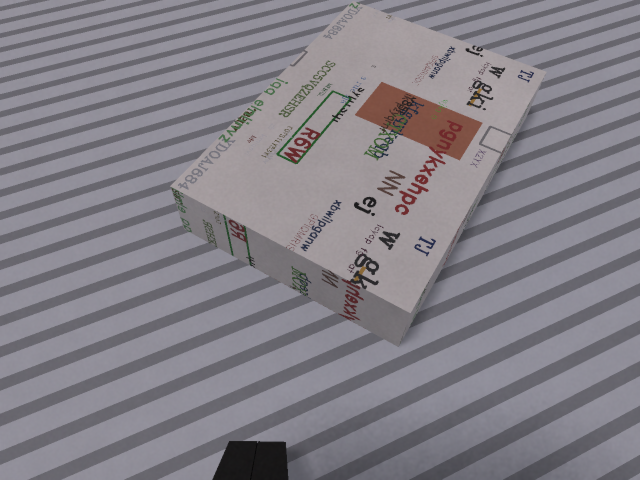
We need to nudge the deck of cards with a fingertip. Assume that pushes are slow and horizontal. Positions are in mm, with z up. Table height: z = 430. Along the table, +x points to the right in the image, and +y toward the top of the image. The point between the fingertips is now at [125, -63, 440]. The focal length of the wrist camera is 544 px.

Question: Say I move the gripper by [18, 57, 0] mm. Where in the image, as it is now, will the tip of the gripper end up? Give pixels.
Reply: [344, 216]

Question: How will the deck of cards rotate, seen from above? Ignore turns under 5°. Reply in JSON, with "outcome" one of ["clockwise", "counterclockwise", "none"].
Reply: {"outcome": "none"}

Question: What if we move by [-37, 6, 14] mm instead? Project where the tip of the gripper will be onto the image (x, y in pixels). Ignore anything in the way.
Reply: [48, 399]
